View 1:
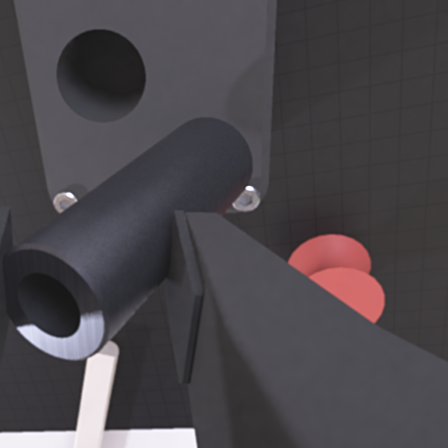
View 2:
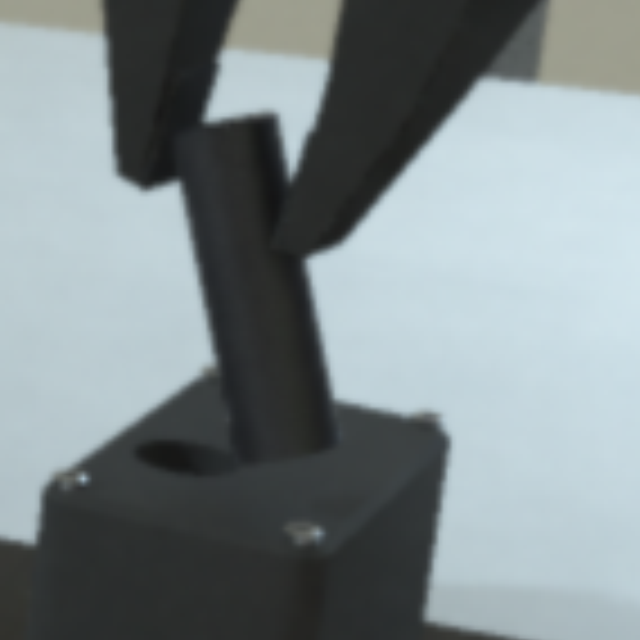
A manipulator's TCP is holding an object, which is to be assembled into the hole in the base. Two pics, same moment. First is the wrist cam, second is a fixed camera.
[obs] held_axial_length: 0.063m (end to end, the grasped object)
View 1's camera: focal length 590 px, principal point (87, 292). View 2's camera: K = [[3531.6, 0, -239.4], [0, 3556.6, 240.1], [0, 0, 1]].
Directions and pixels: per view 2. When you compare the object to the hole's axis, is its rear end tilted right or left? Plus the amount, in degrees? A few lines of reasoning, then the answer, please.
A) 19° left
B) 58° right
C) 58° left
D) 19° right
Leading end at (288, 451)
50 mm back along its center line: (236, 188)
If it were straight, that would be at (323, 191)
The difference has a component of 86.6 px left
At about 5.46 px/mm, that's 86.6 / 5.46 = 15.9 mm
Its rear end leans asin(15.9 / 50) = 19° that way, so its leading end points right
=> A

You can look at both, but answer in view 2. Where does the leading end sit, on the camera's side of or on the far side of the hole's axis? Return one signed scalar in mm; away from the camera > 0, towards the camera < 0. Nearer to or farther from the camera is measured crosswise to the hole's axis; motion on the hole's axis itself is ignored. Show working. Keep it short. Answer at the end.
View 2: leading end at (288, 451), hole at (186, 458)
View 1: leading end at (207, 162), hole at (100, 77)
Let g be the gap along the axis, d the offset away from view 2's camera, and s the offset to the right in view 2
s ≈ 18.9 mm
In view 2 it looks 3.8 mm out along the axis: 0.95 g + 0.3 d = 3.8
In view 1 it looks 30.0 mm across the axis (right is positive): -0.83 d + 0.55 s = 30.0
Solving: g = 11.5 mm, d = -23.6 mm
=> -23.6

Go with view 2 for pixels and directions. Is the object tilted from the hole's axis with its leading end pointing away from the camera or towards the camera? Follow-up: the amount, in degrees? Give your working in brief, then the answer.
If it were straight, the object would be seen about 73° from end-on
It's seen about 81° from end-on
Its rear end leans 81 - 73 = 8° away from the camera, so its leading end points towards the camera
=> 8° towards

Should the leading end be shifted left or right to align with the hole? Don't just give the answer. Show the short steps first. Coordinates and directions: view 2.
Leading end at (288, 451), hole at (186, 458)
Gap along the axis ≈ 11.4 mm
Pushed straight in, it lands at (280, 509)
Its miss has a component of 99.7 px right
Scale that way ≈ 5.27 px/mm
Offset = 99.7 / 5.27 = 18.9 mm
=> left
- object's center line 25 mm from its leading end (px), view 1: (158, 207)
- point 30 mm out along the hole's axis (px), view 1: (72, 121)
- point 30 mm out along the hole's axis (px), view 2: (205, 309)
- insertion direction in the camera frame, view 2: [-0.09, 0.96, 0.25]
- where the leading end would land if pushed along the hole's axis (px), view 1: (209, 144)
